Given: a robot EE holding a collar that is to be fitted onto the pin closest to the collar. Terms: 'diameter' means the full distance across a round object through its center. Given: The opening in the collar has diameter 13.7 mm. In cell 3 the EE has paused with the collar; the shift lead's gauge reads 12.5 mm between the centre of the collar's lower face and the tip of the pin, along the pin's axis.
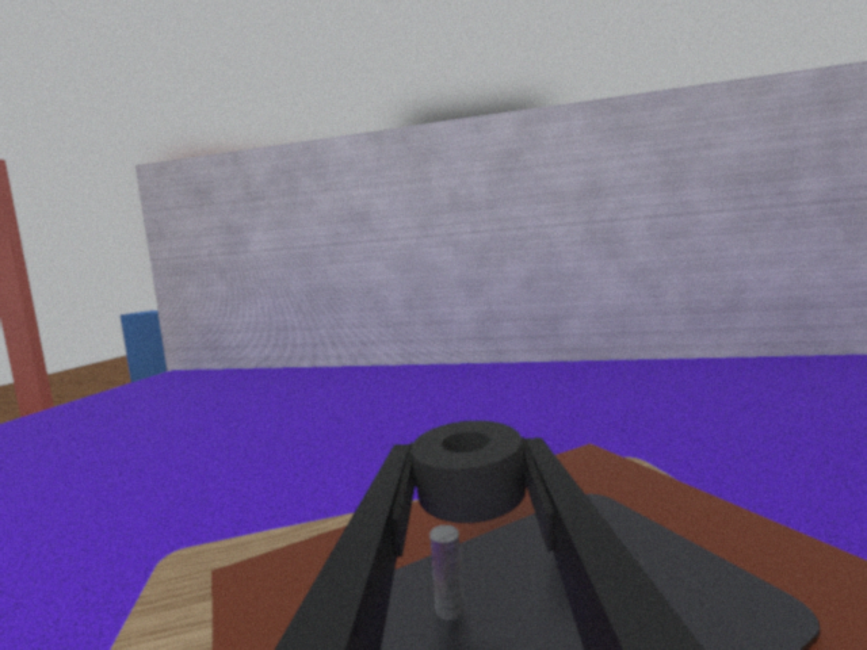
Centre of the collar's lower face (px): x=471, y=490
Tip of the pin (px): x=444, y=533
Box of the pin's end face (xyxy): [430, 525, 458, 542]
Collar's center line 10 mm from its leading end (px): x=467, y=458
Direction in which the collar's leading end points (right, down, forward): [0.12, 0.98, 0.16]
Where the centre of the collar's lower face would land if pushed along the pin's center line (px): x=474, y=530
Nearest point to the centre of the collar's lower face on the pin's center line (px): x=441, y=493
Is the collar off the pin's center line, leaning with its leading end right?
Yes
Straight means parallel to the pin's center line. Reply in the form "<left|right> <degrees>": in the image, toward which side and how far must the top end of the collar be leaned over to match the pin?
right 3
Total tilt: 3°
